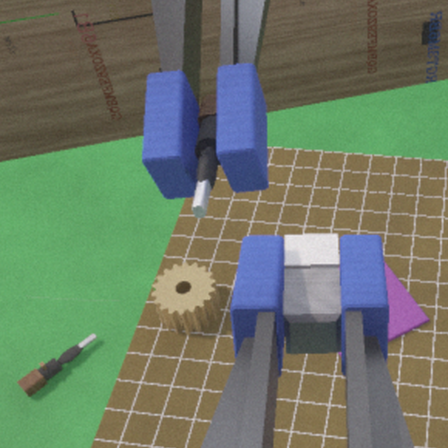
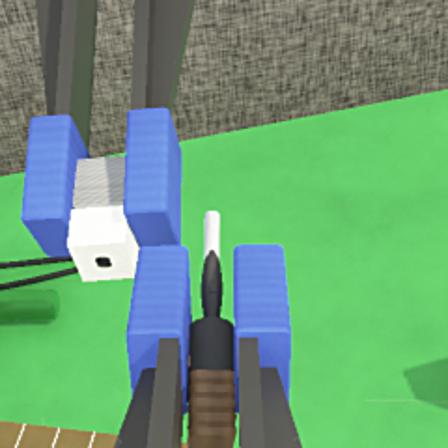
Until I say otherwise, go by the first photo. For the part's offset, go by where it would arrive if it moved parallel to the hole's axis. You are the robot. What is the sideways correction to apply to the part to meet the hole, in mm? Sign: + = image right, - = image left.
+27 mm
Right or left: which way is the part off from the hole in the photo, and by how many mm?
Left, 27 mm
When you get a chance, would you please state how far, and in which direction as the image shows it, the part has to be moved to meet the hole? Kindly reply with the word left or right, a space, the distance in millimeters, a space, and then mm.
right 27 mm
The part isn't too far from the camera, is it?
No, it isn't.
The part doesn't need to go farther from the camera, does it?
Yes, it does.
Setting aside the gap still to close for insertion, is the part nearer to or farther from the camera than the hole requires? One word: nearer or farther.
nearer
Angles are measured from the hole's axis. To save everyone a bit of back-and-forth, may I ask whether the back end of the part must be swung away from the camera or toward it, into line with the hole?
Toward
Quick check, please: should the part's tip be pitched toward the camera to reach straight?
No
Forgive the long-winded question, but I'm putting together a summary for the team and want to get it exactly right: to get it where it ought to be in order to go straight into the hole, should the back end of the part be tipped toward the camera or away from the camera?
Toward
